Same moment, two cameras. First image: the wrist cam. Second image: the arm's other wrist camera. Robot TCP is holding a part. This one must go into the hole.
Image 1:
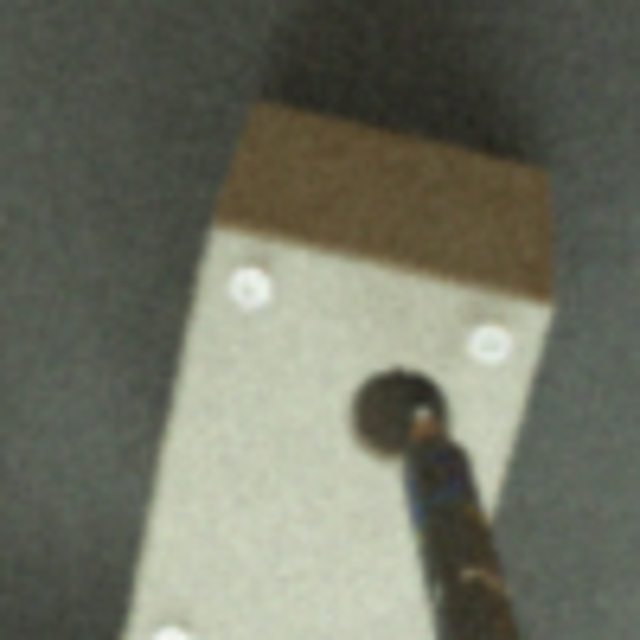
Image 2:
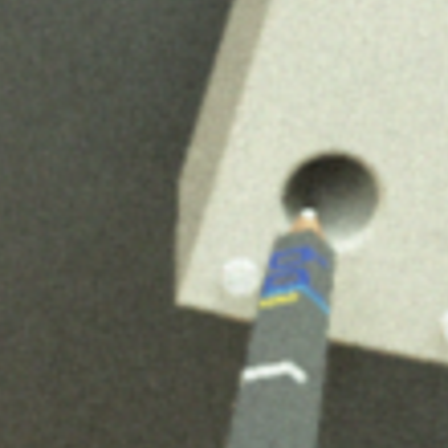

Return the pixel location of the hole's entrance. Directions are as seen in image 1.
(399, 414)

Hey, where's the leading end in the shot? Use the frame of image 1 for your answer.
(422, 413)

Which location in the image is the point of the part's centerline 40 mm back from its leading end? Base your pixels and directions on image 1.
(467, 598)

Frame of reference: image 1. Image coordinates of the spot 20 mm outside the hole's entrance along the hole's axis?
(389, 504)

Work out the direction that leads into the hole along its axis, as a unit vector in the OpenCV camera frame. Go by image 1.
[-0.02, -0.53, 0.85]

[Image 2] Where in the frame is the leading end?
(308, 214)

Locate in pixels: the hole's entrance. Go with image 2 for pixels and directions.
(331, 201)

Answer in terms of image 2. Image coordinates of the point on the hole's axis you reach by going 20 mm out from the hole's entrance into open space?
(351, 274)

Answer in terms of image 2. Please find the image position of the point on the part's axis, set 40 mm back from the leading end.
(278, 396)

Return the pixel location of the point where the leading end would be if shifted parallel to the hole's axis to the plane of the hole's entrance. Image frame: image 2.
(307, 209)

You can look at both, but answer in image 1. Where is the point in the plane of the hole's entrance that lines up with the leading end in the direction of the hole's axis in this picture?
(423, 406)

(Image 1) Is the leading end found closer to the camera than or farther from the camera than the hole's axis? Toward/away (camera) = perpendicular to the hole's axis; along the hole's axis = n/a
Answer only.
Closer

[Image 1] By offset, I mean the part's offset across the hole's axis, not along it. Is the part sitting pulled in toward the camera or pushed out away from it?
Pulled in toward the camera, 1.2 mm.

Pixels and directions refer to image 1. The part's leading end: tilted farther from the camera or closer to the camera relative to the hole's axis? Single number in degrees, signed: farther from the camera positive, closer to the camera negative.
2

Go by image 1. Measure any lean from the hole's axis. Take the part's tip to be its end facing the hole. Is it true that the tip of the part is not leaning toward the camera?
Yes

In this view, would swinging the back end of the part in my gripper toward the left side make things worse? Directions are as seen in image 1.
No

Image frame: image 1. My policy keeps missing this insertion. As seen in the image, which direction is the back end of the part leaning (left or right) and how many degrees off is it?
Right, 8 degrees

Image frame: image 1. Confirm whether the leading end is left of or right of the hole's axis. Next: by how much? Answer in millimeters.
Right, 2.4 mm
